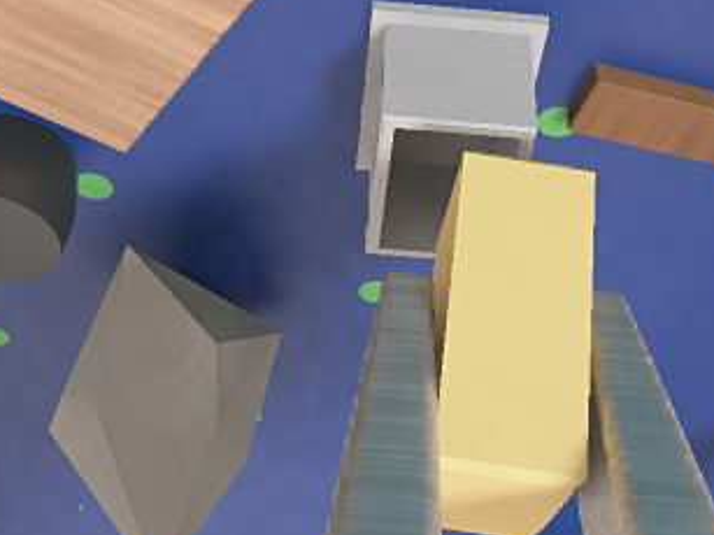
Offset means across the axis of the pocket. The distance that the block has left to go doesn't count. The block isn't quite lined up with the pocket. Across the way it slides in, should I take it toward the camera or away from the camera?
away
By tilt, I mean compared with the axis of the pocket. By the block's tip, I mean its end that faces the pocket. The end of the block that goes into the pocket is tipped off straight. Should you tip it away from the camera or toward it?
away
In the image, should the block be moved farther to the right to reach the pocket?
No
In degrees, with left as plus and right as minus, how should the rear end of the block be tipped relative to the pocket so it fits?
-6°
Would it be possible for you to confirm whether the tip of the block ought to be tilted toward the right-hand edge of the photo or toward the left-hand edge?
It ought to be tilted toward the left-hand edge.
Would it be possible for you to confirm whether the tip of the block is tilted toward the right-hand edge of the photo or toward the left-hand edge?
It is tilted toward the right-hand edge.
